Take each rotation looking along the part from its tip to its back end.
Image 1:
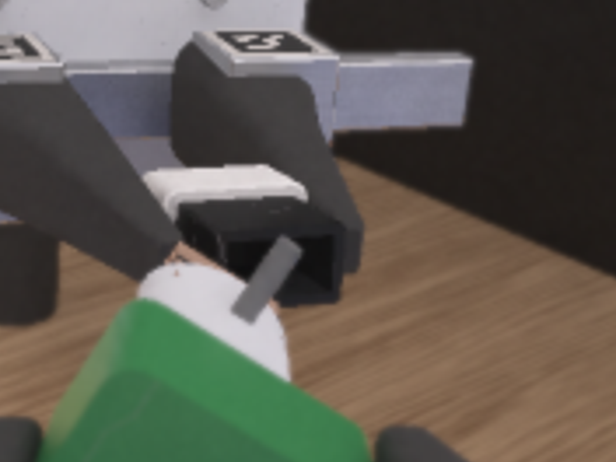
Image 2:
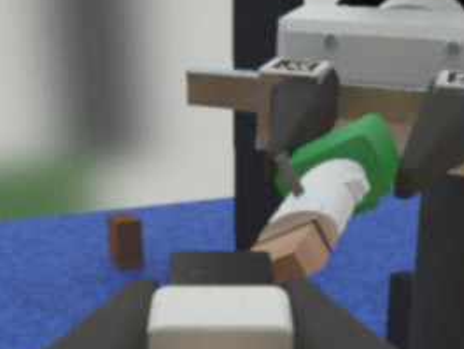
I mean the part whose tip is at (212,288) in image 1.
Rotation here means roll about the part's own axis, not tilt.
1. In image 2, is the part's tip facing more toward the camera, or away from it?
Toward
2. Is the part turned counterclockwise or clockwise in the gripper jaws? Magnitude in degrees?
Counterclockwise, 31.8°
